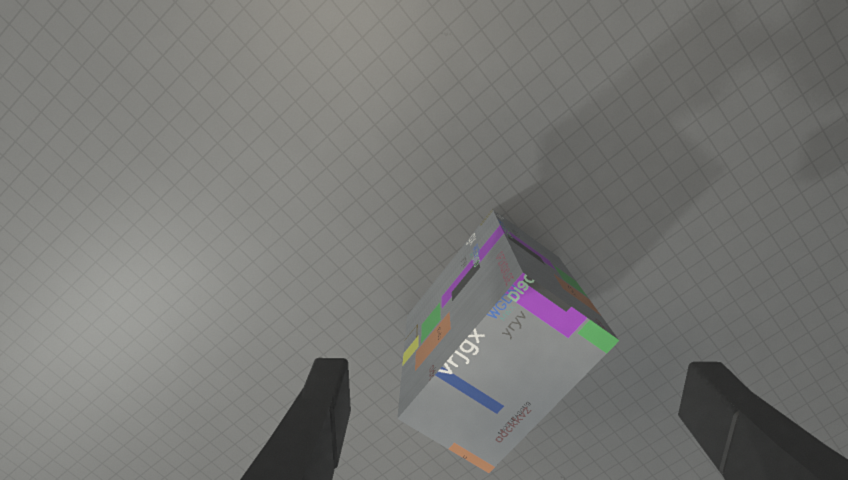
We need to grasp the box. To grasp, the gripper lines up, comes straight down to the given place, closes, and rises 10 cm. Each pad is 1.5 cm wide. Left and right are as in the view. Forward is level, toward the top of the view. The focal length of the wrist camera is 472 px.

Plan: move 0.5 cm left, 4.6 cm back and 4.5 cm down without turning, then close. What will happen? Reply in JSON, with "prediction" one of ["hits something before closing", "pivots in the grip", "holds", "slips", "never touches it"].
{"prediction": "slips"}

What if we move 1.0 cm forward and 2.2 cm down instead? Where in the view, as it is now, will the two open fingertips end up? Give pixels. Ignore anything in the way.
(359, 314) and (651, 317)

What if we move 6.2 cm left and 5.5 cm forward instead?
(69, 181) and (451, 184)

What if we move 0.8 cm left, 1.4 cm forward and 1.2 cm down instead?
(325, 317) and (640, 320)

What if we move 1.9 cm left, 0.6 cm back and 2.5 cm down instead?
(303, 352) and (578, 355)
